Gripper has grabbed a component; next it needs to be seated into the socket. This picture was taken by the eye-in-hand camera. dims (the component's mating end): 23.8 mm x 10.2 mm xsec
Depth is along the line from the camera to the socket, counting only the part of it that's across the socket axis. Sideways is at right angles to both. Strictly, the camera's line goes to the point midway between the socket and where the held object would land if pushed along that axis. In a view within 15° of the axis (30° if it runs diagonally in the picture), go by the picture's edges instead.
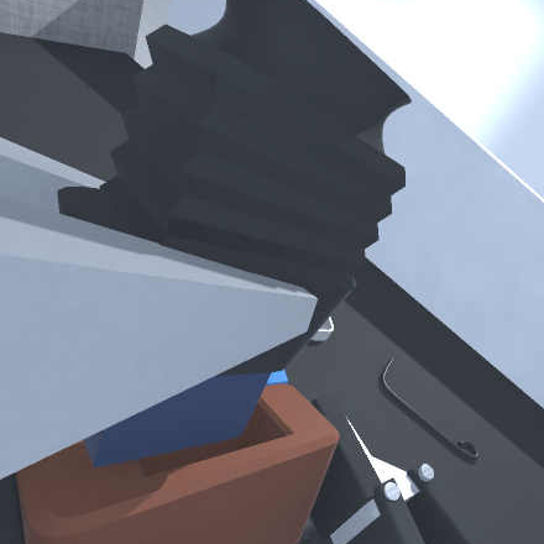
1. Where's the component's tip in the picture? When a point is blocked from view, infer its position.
(166, 432)
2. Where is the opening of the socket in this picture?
(213, 429)
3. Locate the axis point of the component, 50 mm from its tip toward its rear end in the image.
(268, 185)
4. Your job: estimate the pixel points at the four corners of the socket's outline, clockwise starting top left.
(121, 425), (258, 399), (288, 432), (147, 472)
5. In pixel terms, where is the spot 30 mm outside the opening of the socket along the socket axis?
(251, 298)
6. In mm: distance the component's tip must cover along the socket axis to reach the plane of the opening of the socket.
2.0 mm
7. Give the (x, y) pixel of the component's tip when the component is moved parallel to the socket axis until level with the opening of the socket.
(164, 441)
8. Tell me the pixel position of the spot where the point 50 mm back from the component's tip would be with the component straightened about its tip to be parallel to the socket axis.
(234, 169)
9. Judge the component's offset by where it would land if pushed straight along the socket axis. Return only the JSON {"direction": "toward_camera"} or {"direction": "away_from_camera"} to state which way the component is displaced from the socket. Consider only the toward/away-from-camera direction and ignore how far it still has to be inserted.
{"direction": "toward_camera"}
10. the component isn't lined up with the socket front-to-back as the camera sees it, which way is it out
forward, toward the camera
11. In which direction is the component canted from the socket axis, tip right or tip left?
Left
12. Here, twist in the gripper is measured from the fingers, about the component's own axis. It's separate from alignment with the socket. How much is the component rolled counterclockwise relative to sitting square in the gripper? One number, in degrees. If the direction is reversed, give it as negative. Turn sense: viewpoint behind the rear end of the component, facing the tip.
0
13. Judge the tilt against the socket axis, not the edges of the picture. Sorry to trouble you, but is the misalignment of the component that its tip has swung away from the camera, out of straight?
Yes
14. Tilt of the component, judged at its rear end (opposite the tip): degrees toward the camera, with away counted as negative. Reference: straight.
3°
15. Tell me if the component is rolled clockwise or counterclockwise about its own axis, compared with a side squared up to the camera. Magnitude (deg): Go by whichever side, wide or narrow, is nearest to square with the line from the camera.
Counterclockwise, 31°
